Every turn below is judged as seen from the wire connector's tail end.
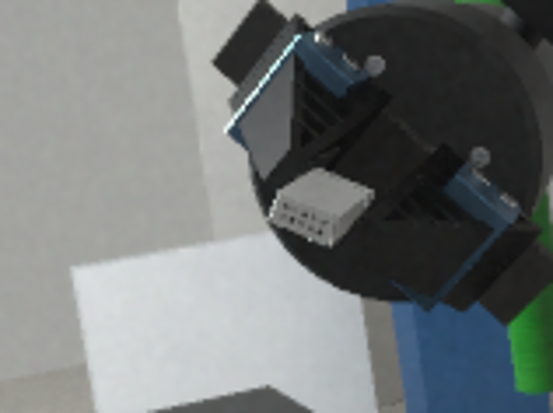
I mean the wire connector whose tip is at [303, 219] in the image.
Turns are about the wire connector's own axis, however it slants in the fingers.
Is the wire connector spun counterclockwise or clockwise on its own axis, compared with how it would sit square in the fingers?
Clockwise
